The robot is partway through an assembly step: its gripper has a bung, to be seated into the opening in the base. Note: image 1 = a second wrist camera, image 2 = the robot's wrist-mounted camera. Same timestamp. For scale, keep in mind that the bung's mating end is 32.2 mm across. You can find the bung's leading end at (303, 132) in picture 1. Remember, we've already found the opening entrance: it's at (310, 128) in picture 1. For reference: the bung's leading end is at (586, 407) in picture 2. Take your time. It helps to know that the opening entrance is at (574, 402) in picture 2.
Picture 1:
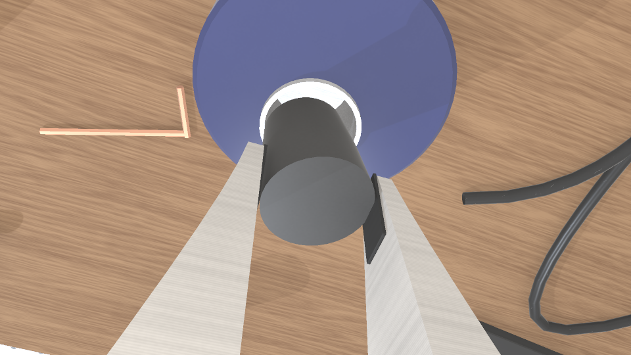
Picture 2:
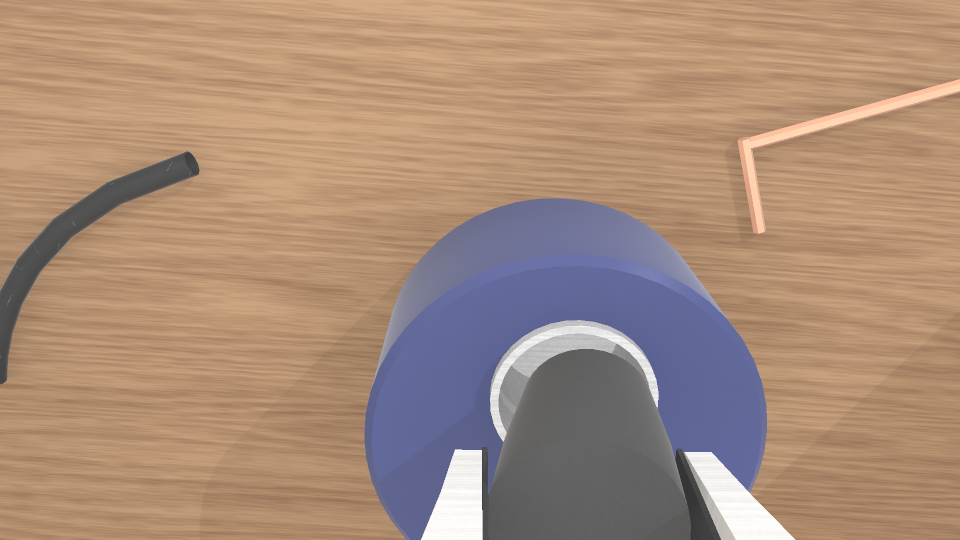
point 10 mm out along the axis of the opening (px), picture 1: (310, 143)
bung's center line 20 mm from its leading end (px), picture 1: (310, 165)
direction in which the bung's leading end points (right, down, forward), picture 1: [-0.12, -0.61, 0.78]
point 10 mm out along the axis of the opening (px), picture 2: (579, 427)
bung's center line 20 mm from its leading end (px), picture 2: (586, 461)
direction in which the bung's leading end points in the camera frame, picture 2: [0.13, -0.34, 0.93]
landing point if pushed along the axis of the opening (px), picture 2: (585, 400)
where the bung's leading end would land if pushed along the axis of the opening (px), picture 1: (303, 128)
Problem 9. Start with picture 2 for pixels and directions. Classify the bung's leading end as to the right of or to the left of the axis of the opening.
right
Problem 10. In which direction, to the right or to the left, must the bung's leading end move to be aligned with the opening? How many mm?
2.4 mm left
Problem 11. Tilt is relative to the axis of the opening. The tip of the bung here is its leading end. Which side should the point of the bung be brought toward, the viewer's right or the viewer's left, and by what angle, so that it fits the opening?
The viewer's left, 7°
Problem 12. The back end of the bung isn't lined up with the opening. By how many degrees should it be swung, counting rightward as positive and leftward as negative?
+7°
